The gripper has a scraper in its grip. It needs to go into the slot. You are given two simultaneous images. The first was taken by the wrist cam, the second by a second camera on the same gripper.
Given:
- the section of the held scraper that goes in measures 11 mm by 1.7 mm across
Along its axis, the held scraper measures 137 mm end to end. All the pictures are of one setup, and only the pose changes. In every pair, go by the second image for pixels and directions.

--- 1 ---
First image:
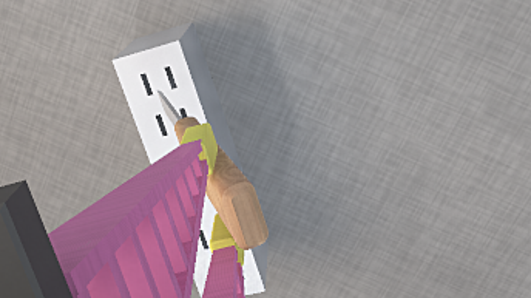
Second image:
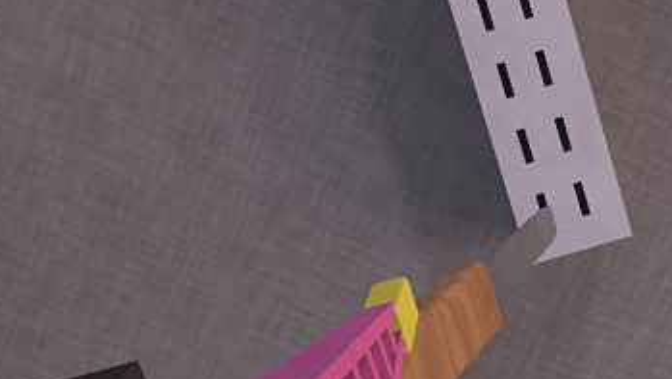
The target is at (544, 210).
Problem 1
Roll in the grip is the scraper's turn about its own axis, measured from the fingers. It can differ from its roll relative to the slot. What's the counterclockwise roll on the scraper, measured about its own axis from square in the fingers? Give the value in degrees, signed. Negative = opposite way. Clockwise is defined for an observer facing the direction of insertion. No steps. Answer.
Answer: 1
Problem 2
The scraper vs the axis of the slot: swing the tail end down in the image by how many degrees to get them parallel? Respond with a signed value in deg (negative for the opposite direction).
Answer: -5
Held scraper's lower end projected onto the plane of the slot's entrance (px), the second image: (545, 202)
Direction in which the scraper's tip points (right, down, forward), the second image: [0.41, -0.26, 0.87]
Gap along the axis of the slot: 25 mm

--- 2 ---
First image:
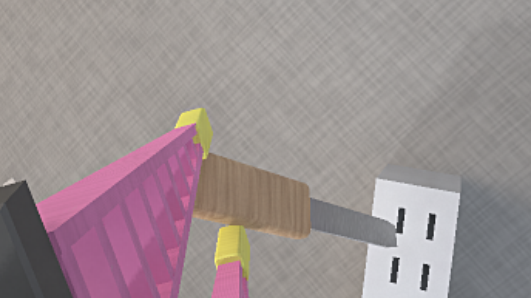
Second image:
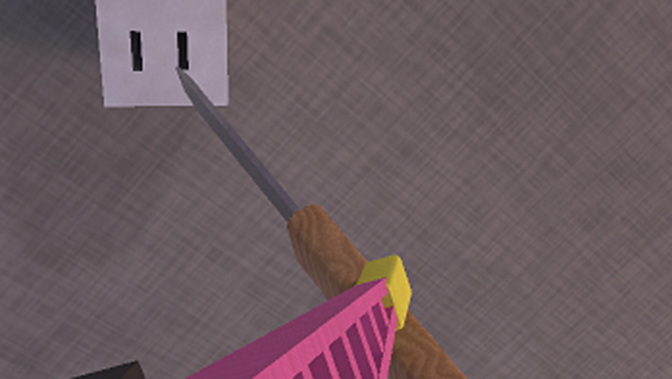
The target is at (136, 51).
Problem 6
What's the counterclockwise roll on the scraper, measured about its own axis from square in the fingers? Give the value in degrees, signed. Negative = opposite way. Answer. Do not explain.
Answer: 11
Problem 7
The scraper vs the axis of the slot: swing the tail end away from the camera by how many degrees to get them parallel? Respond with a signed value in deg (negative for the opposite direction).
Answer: -14
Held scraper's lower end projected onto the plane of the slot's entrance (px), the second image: (181, 49)
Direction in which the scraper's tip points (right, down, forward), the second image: [-0.58, -0.61, 0.55]
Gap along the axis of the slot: 27 mm

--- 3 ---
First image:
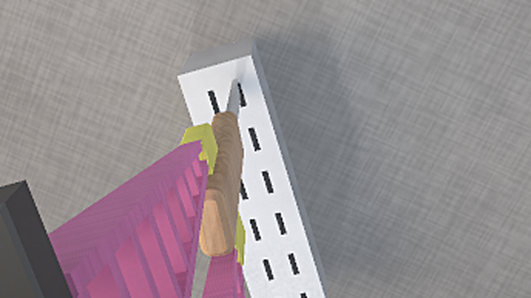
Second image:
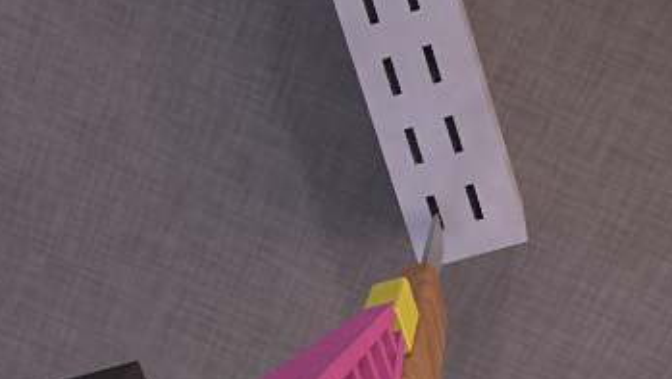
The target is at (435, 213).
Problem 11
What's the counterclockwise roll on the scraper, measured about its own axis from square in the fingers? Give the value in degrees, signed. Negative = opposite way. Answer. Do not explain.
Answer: -5
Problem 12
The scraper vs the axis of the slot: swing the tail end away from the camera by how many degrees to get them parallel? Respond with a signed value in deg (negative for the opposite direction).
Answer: 0
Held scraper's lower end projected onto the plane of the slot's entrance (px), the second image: (439, 225)
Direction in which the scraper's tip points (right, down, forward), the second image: [0.08, -0.23, 0.97]
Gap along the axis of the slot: 1 mm

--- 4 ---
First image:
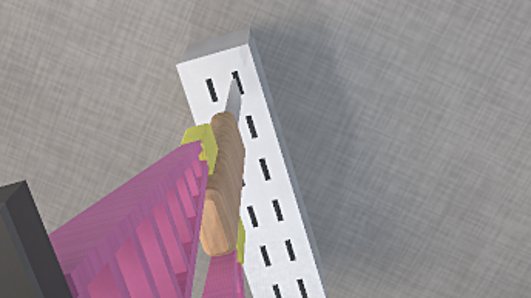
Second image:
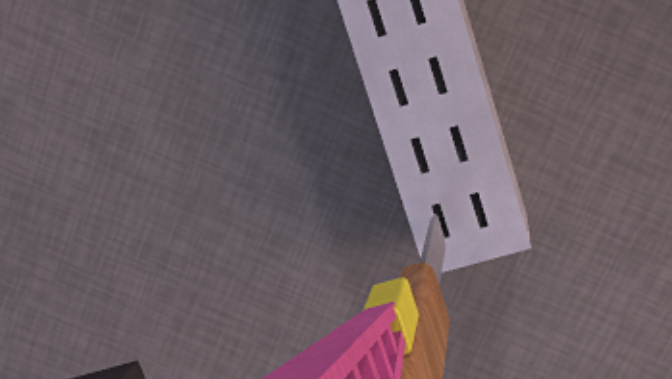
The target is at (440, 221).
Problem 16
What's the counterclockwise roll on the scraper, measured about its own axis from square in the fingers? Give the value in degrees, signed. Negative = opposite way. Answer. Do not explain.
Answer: 0
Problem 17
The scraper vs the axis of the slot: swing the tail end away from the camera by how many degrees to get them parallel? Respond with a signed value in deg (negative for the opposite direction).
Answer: 0
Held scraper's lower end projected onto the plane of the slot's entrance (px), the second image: (440, 221)
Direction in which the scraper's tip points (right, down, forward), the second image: [0.08, -0.23, 0.97]
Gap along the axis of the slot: 7 mm

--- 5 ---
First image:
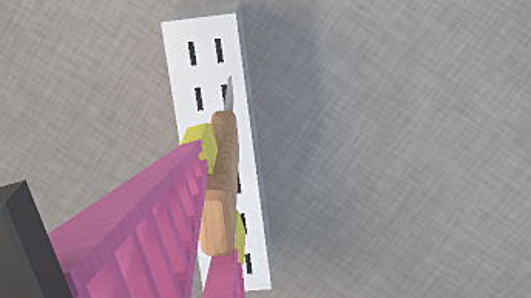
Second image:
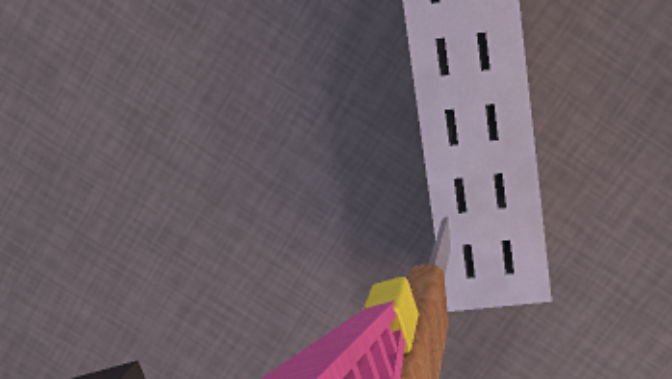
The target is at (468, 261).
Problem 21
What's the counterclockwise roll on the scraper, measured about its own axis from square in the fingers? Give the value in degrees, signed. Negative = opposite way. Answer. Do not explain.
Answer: -12
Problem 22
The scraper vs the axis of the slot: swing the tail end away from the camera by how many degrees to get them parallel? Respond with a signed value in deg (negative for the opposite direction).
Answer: 0
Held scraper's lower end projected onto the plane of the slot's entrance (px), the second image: (449, 221)
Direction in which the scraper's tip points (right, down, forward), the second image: [0.11, -0.22, 0.97]
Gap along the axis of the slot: 11 mm
